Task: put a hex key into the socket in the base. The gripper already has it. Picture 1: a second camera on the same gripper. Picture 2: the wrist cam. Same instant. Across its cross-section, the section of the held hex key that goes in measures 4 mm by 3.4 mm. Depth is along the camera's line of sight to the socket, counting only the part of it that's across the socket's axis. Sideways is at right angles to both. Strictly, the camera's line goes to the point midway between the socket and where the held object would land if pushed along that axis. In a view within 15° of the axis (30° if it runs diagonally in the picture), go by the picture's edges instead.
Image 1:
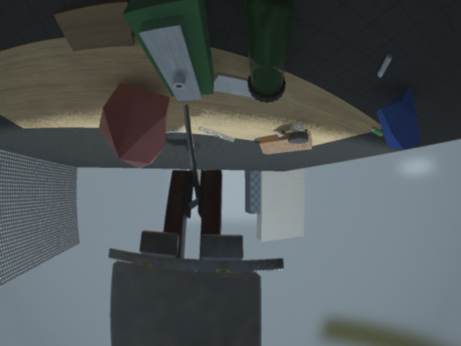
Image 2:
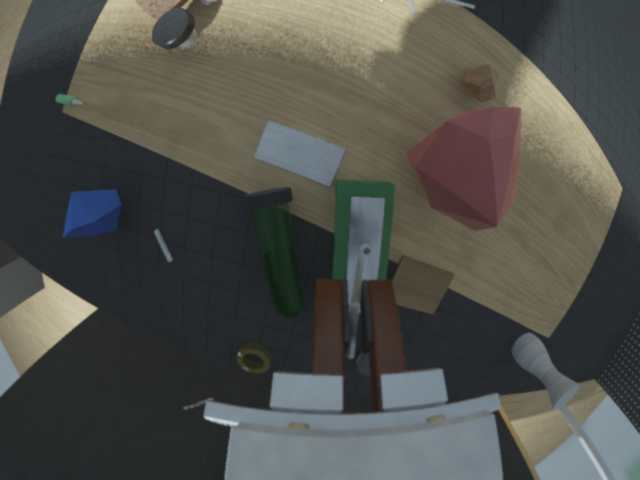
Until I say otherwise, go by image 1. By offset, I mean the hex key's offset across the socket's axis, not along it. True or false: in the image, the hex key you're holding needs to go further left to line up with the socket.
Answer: True
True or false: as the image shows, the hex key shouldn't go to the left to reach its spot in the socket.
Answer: False
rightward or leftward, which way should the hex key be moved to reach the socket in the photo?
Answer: leftward
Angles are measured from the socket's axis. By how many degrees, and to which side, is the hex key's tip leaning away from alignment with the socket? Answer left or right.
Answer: 10 degrees, left
